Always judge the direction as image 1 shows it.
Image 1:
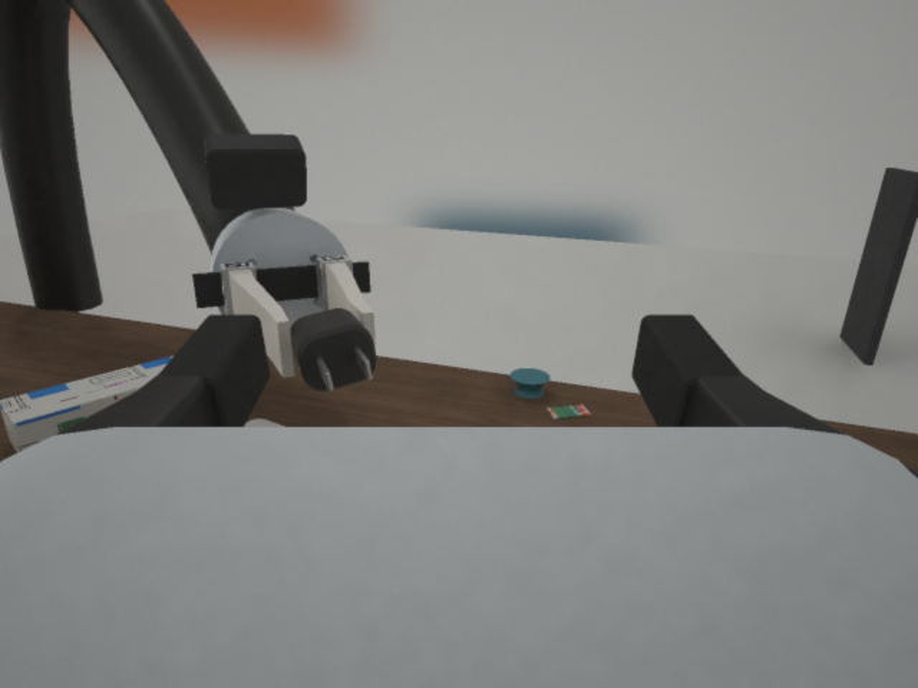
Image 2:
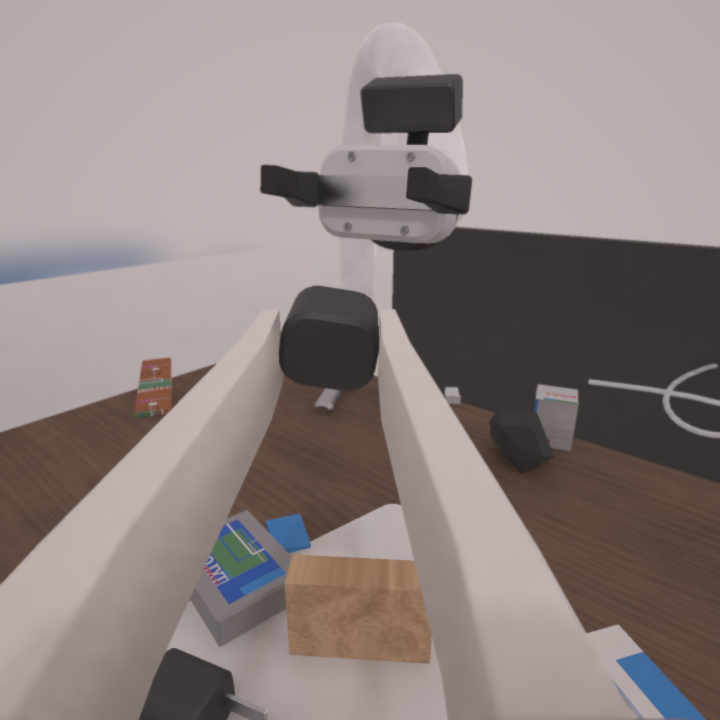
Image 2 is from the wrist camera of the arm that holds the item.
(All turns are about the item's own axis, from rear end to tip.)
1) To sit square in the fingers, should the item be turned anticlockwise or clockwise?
clockwise
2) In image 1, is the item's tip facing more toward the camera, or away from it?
toward
